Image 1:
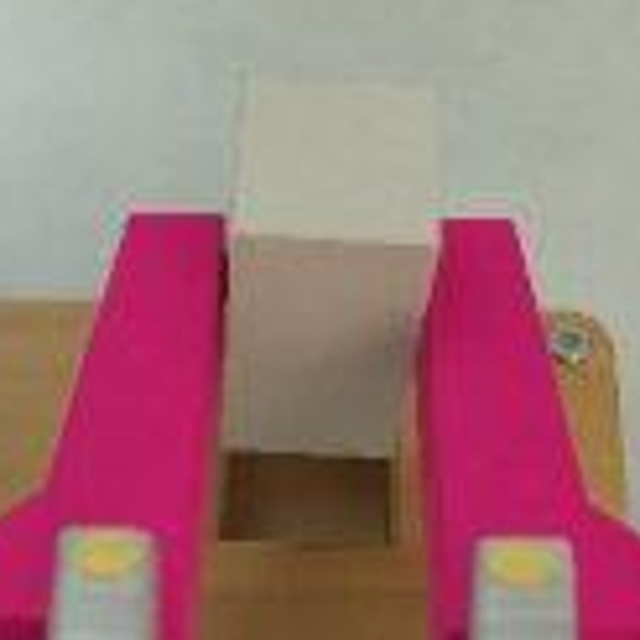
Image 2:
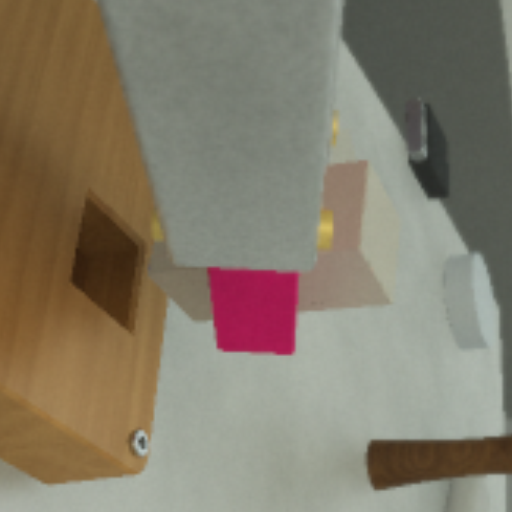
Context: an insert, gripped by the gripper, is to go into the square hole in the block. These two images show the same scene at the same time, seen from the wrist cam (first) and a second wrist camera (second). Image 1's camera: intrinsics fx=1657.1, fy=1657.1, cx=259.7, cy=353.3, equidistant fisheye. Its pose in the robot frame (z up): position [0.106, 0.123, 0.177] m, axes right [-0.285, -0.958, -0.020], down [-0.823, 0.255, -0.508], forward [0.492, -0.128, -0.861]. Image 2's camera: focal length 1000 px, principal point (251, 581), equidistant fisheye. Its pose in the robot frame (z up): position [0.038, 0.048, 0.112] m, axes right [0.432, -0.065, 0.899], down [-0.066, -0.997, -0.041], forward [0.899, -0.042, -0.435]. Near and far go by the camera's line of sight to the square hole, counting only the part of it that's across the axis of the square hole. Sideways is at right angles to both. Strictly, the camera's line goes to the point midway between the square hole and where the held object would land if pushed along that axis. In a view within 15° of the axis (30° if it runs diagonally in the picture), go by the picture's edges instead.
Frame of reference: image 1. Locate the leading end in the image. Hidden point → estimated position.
(307, 381)
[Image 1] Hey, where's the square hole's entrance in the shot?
(306, 462)
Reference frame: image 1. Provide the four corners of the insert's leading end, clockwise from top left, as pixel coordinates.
(228, 307), (390, 316), (391, 459), (220, 450)
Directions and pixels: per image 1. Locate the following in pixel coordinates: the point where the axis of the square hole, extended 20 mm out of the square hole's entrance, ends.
(307, 368)
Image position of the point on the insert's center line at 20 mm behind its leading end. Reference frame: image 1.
(322, 269)
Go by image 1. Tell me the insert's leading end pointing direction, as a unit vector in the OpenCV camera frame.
[-0.04, 0.53, 0.85]
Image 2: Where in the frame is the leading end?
(178, 257)
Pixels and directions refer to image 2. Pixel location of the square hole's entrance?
(110, 261)
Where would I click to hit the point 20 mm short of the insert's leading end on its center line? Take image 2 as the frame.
(284, 243)
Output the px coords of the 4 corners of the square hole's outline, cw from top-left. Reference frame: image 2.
(90, 193), (143, 245), (131, 328), (74, 280)
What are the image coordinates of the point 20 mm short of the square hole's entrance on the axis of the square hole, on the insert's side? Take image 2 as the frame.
(211, 238)
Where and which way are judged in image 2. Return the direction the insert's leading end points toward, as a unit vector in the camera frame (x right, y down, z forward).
[-0.90, -0.02, 0.43]
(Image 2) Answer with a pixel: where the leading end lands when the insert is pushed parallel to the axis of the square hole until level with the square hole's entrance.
(120, 270)
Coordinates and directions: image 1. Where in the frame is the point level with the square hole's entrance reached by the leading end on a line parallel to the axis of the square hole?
(307, 436)
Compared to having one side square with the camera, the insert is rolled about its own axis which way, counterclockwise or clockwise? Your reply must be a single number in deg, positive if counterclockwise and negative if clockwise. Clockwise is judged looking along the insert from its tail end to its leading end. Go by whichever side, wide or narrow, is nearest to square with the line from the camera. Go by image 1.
5
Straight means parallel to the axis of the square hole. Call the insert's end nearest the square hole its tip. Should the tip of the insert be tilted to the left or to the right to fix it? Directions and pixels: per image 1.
The tip should be tilted to the right.
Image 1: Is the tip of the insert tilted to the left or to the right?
The tip is tilted to the left.
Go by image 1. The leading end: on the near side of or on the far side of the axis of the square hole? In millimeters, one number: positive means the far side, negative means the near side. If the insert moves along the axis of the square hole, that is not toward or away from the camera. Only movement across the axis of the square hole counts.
3.1
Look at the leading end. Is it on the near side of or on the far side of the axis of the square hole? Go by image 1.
Far side
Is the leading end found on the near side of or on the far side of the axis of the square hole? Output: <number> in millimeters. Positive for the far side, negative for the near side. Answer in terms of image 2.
2.4
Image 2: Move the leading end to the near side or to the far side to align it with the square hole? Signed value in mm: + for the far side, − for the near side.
-2.4
